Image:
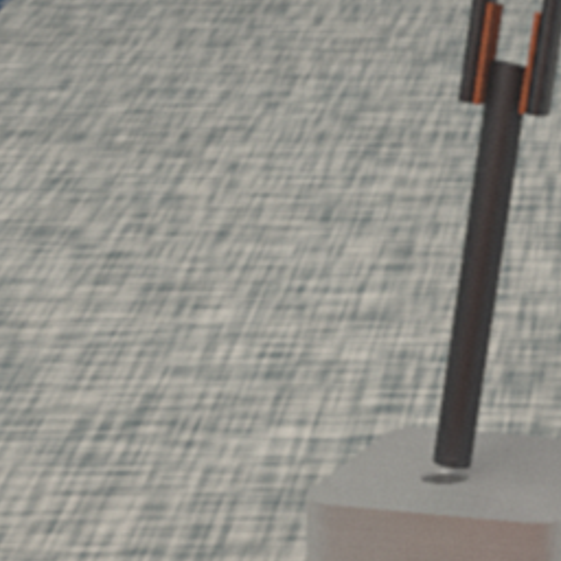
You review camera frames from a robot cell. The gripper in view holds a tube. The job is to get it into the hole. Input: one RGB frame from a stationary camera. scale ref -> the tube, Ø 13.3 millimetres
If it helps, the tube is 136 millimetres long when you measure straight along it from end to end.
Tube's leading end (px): x=451, y=463
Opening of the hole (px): x=444, y=477
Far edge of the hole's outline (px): x=444, y=470
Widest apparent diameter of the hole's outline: 44 px
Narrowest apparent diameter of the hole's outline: 12 px
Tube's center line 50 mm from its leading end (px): x=472, y=321
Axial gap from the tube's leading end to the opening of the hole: 4.9 mm
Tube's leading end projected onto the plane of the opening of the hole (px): x=451, y=476
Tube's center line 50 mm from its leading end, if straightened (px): x=450, y=319
